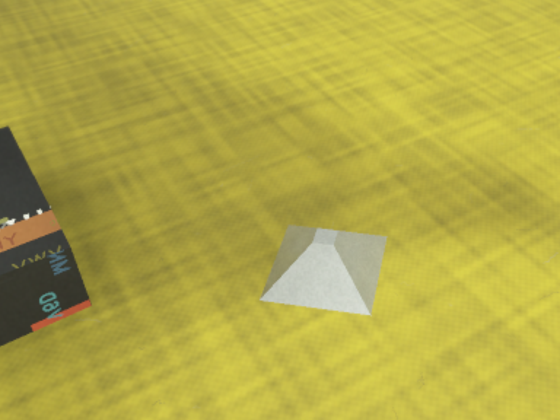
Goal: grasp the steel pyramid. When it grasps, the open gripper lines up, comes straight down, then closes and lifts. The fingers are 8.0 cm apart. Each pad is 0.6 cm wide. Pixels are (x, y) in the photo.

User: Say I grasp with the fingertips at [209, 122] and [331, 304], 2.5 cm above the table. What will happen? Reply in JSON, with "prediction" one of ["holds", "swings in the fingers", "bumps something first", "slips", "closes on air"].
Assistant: {"prediction": "closes on air"}
